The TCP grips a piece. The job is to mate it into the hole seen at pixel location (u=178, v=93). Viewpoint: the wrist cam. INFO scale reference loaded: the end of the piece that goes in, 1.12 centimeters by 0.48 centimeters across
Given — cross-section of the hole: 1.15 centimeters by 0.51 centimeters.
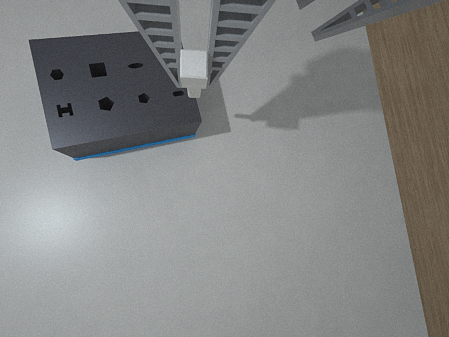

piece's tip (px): (194, 95)
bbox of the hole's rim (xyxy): [172, 90, 184, 96]
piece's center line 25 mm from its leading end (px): (194, 88)
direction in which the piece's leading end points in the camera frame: [-0.11, -0.07, 0.99]
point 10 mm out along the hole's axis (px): (179, 88)
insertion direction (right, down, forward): [-0.24, 0.12, 0.96]
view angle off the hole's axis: 24°
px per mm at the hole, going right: 1.0
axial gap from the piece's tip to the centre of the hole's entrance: 26 mm
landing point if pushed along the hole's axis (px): (190, 105)
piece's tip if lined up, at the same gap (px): (180, 81)
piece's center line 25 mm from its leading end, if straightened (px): (198, 82)

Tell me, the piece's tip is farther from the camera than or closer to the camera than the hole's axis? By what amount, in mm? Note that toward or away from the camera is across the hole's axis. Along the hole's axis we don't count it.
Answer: 9 mm closer

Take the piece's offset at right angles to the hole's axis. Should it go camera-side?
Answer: No.

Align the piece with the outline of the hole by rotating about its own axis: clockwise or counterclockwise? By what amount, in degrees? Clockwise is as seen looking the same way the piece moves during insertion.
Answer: 14° counterclockwise

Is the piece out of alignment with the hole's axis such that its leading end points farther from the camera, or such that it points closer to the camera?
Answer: farther

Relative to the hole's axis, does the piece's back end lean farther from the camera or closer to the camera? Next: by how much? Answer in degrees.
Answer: 13° closer

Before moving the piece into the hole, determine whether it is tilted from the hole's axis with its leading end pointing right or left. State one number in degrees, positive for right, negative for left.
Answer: 5

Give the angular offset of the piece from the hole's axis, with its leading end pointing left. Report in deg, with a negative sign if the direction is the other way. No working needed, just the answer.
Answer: -5
